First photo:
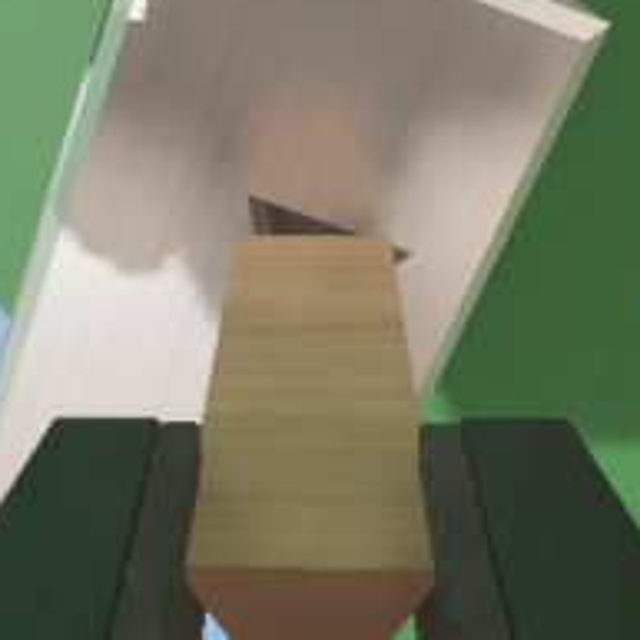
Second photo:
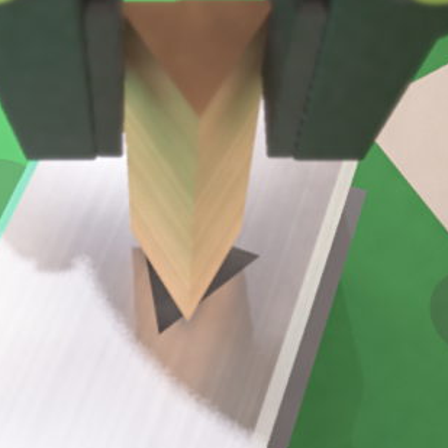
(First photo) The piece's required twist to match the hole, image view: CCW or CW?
CW
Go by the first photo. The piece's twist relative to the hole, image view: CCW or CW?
CCW
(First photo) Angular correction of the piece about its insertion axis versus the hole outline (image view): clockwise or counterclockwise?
clockwise
